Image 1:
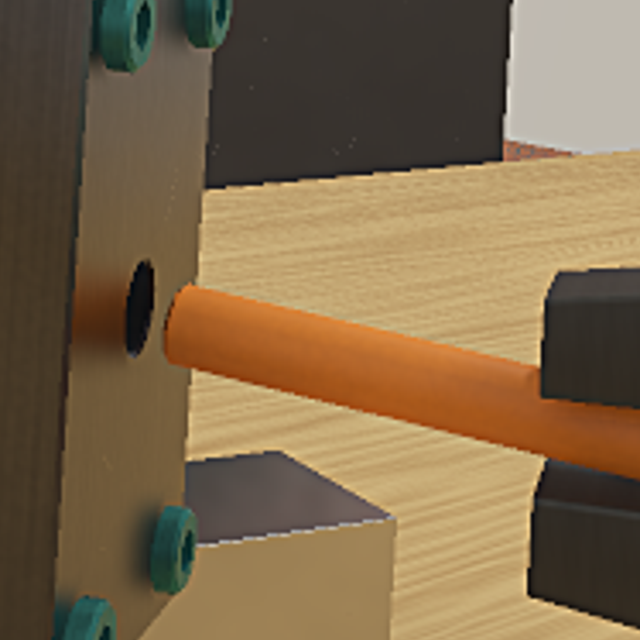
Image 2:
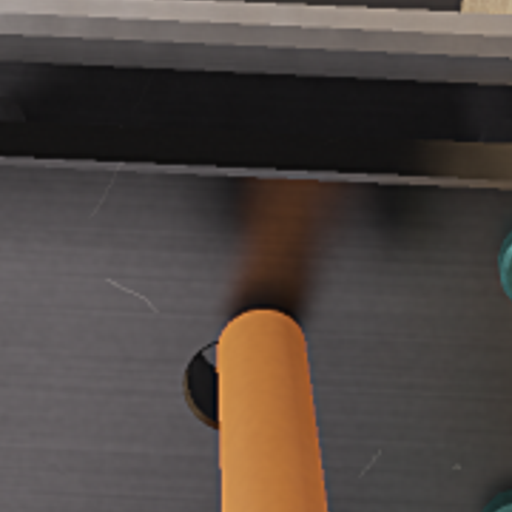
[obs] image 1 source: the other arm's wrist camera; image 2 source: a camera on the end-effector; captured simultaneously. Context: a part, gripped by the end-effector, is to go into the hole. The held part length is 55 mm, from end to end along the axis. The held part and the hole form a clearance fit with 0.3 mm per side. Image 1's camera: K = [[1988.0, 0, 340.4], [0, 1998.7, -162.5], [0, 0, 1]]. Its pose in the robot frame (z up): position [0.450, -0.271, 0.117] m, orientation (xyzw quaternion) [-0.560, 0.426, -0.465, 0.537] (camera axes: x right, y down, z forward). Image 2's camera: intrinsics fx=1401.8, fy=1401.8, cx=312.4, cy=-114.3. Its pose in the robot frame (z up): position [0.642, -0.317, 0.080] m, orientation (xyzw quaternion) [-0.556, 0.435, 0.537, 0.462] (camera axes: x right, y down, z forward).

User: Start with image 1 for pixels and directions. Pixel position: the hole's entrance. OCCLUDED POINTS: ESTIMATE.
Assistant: (140, 307)
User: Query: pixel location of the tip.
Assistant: (175, 322)
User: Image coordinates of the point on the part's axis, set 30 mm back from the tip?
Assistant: (570, 418)
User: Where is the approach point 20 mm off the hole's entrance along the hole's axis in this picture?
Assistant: (411, 338)
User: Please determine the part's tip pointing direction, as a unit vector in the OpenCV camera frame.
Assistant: [-0.95, -0.15, 0.28]
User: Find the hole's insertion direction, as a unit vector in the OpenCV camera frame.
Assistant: [-0.98, -0.06, 0.20]
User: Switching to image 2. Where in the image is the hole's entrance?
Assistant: (234, 386)
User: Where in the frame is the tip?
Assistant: (261, 344)
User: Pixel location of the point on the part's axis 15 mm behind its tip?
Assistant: (273, 498)
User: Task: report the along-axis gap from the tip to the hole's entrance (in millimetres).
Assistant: 1.6 mm
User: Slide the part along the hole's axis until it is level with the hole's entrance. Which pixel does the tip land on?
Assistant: (262, 333)
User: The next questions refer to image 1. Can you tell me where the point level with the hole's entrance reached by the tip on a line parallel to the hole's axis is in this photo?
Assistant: (155, 320)
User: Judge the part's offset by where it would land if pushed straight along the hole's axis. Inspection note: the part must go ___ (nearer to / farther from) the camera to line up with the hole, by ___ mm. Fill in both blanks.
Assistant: Nearer to, 4.4 mm
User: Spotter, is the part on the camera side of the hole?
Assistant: No
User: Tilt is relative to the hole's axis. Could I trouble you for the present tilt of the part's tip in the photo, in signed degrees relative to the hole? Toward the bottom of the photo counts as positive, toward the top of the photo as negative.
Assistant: -6°
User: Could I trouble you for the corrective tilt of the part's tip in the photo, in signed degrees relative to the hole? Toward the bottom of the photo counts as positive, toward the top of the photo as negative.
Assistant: +6°
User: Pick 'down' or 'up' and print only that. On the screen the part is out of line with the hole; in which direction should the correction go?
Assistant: up
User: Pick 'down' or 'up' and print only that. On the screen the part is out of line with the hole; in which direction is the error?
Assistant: down
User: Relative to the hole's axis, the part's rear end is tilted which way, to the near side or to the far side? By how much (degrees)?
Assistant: Near side, 3 degrees
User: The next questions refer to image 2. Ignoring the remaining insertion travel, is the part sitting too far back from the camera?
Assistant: No.
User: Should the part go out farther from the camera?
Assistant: Yes
